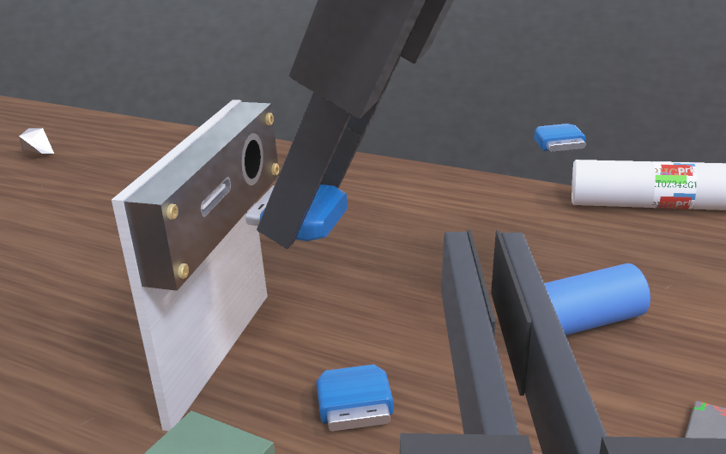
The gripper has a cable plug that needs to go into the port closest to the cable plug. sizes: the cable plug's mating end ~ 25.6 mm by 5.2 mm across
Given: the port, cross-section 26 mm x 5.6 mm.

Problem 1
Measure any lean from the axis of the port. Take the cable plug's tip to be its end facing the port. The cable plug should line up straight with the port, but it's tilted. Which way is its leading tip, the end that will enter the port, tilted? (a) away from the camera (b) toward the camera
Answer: a
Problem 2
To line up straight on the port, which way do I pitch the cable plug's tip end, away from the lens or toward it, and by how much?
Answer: Toward the lens, 3°
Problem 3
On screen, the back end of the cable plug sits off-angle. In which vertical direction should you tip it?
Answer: Up
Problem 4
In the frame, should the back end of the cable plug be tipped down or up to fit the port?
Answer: up
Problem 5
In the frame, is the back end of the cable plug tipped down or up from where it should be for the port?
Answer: down
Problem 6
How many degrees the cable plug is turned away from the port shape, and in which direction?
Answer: 3° counterclockwise
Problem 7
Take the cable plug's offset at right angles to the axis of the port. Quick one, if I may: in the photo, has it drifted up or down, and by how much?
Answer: Down, 2 mm
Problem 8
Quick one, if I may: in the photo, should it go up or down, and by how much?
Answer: Up, 2 mm
